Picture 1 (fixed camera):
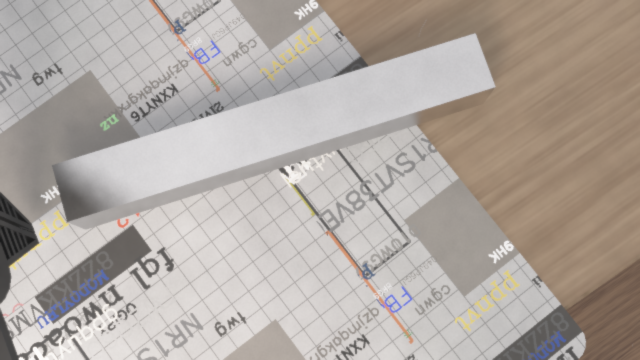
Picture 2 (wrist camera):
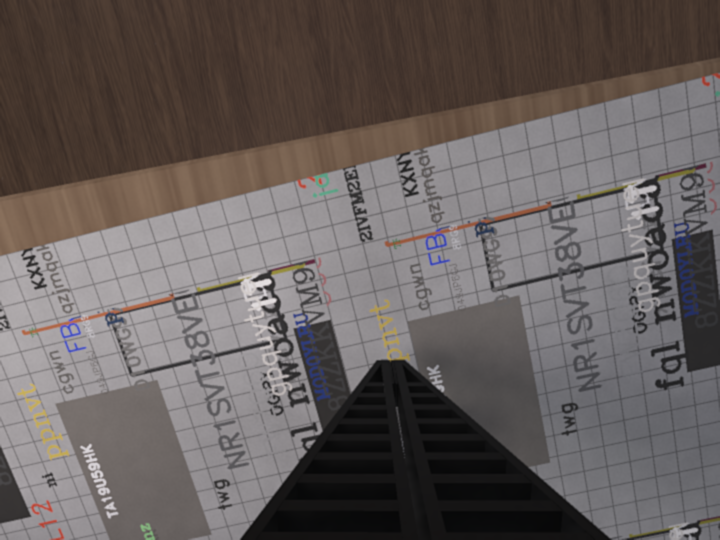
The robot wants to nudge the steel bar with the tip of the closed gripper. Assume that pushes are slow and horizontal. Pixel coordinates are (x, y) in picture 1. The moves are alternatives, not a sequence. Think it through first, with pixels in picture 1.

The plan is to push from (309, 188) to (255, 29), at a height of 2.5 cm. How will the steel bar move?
Center of mass: (277, 133)
Looking along the push, its line passes 0.6 cm right of the center of mass.
Pushing on the right turns it counterclockwise.
Answer: It slides, and turns counterclockwise by about 30° (seen from above).

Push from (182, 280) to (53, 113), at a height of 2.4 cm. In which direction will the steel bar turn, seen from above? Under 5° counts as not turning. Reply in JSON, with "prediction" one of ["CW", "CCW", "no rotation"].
Center of mass: (277, 133)
Looking along the push, its line passes 7.9 cm left of the center of mass.
Pushing on the left turns it clockwise.
Answer: {"prediction": "CW"}

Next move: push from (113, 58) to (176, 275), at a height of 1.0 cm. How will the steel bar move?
Center of mass: (277, 133)
Looking along the push, its line passes 6.7 cm right of the center of mass.
Pushing on the right turns it counterclockwise.
Answer: It slides, and turns counterclockwise by about 35° (seen from above).

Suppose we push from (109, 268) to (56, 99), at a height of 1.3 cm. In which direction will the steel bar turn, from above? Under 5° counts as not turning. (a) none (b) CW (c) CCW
Center of mass: (277, 133)
Looking along the push, its line passes 9.8 cm left of the center of mass.
Pushing on the left turns it clockwise.
Answer: b

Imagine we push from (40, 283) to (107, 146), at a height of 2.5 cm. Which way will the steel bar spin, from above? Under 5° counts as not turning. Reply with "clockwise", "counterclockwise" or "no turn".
Center of mass: (277, 133)
Looking along the push, its line passes 7.0 cm left of the center of mass.
Pushing on the left turns it clockwise.
Answer: clockwise

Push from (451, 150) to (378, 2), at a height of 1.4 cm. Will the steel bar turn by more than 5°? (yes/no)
Center of mass: (277, 133)
Looking along the push, its line passes 7.4 cm right of the center of mass.
Pushing on the right turns it counterclockwise.
Answer: yes

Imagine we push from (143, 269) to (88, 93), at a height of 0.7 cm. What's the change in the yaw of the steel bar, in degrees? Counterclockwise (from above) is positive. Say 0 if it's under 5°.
Center of mass: (277, 133)
Looking along the push, its line passes 8.3 cm left of the center of mass.
Pushing on the left turns it clockwise.
Answer: -32

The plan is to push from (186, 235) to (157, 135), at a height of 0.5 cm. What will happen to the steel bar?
Center of mass: (277, 133)
Looking along the push, its line passes 5.8 cm left of the center of mass.
Pushing on the left turns it clockwise.
Answer: It slides, and turns clockwise by about 20° (seen from above).
